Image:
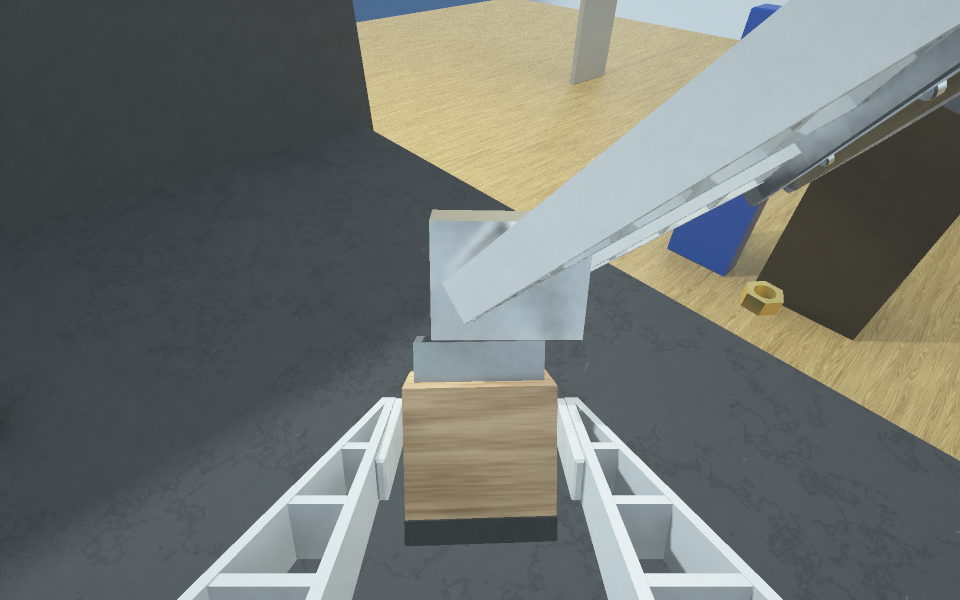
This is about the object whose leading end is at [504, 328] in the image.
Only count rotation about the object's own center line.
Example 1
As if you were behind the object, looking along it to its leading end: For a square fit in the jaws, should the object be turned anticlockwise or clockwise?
clockwise

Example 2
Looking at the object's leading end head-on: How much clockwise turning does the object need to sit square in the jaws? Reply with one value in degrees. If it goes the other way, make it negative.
-20.4

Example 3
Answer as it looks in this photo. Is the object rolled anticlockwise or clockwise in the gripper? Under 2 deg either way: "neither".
anticlockwise

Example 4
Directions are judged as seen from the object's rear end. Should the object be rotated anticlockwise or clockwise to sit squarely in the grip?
clockwise
